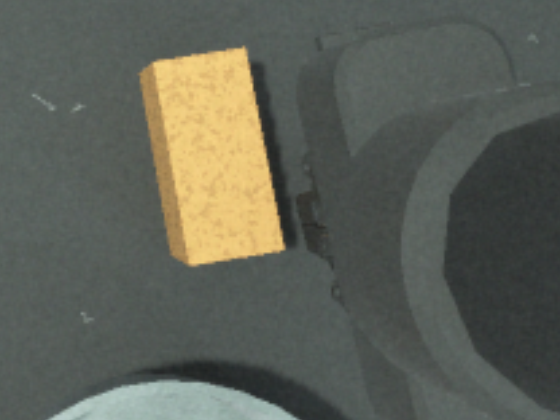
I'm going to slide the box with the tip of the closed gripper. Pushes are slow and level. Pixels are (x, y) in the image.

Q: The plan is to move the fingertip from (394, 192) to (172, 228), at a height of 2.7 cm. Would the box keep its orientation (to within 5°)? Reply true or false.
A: false
